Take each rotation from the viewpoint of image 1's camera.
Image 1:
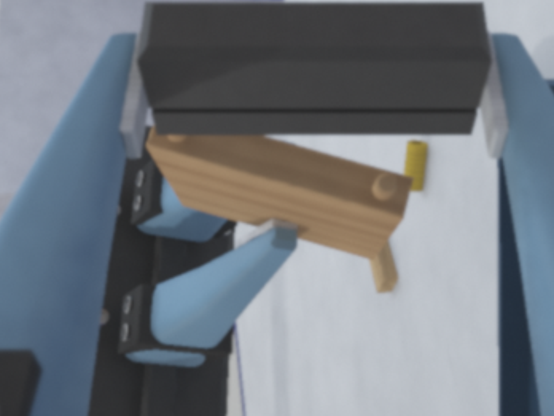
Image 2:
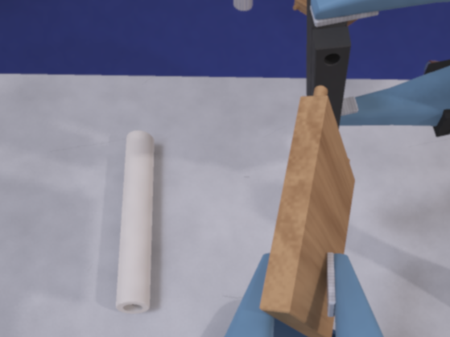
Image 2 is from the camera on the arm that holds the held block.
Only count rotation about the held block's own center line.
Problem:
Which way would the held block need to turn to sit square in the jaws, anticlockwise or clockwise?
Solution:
anticlockwise
